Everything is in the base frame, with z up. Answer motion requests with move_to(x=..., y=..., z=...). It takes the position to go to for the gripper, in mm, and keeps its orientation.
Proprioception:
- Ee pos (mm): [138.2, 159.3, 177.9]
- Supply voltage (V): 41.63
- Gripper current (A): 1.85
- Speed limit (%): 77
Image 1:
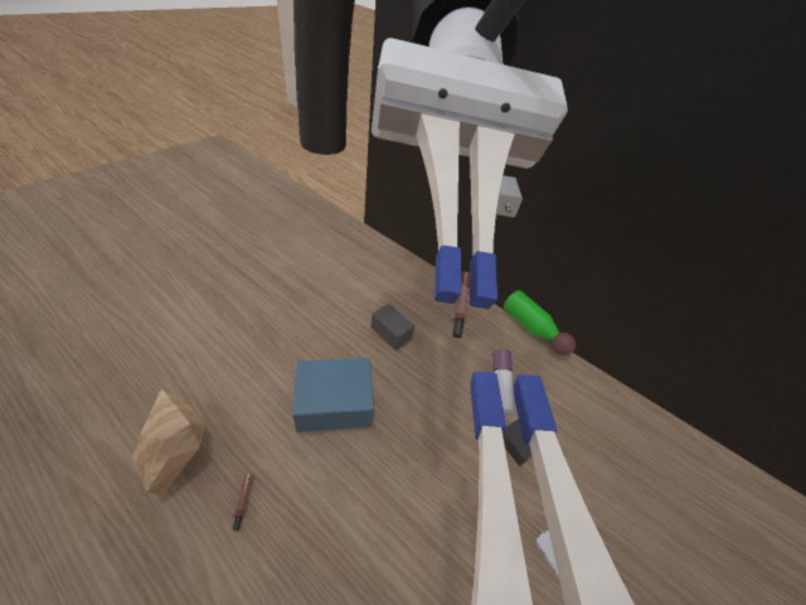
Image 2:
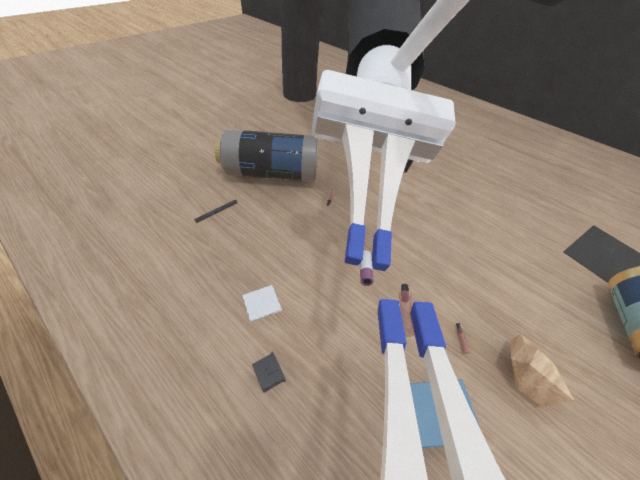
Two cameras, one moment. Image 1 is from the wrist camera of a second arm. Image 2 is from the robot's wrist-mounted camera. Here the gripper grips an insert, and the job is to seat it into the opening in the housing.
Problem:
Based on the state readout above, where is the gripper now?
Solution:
[138.2, 159.3, 177.9]
